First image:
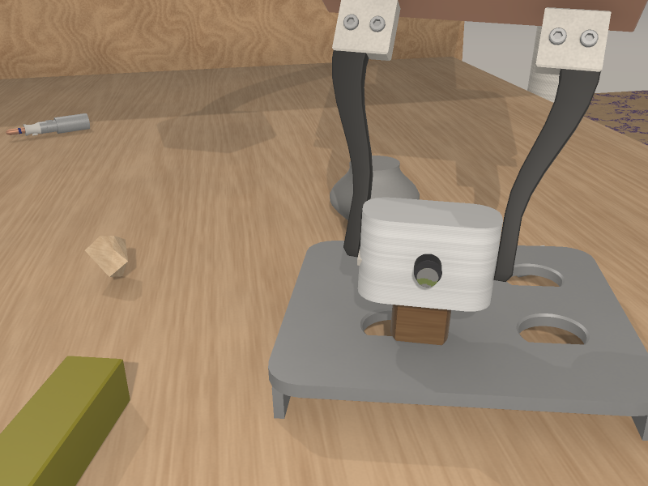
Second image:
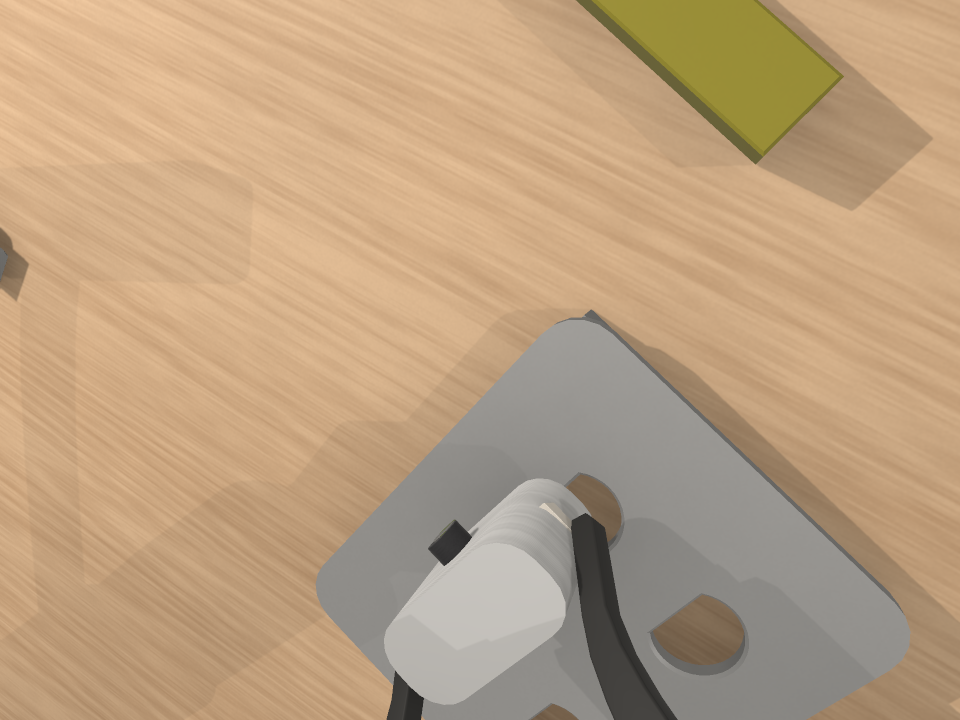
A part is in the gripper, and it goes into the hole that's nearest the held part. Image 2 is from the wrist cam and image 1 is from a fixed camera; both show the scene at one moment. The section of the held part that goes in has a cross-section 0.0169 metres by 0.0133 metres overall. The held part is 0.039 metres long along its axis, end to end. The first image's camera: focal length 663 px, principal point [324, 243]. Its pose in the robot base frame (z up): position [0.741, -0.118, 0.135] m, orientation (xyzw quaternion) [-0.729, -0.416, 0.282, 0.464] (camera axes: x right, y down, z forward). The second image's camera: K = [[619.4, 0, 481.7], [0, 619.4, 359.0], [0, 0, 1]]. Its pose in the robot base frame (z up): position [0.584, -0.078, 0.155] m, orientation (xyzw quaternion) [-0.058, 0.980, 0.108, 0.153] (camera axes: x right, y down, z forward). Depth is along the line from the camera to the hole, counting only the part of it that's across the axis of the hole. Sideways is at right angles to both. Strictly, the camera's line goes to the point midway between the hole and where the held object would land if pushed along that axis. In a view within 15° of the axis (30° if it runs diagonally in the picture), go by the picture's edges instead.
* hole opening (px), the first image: [394, 324]
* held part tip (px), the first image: [418, 334]
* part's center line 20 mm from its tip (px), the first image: [425, 274]
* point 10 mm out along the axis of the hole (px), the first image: [394, 295]
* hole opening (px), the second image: [575, 516]
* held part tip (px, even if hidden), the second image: [532, 518]
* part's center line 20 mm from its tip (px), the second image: [504, 566]
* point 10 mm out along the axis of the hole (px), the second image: [567, 538]
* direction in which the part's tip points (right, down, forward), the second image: [0.35, -0.23, 0.91]
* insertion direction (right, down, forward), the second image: [0.31, -0.19, 0.93]
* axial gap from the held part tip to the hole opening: 1 mm
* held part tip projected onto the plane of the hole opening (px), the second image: [533, 517]
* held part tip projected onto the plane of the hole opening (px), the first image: [418, 336]

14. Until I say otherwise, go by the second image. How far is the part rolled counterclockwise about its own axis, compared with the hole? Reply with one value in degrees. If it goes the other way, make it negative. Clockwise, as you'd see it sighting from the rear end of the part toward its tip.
-1

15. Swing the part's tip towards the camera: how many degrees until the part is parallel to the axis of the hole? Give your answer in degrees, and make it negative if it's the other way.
-3

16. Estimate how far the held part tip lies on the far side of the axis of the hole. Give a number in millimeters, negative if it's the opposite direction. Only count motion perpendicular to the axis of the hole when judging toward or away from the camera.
+5

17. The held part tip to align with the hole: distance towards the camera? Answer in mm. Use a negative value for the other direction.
+5

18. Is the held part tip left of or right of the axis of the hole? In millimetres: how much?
8 mm left

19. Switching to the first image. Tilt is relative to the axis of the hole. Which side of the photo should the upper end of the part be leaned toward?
The left.

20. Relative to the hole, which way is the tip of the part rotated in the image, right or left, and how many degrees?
Left, 3 degrees
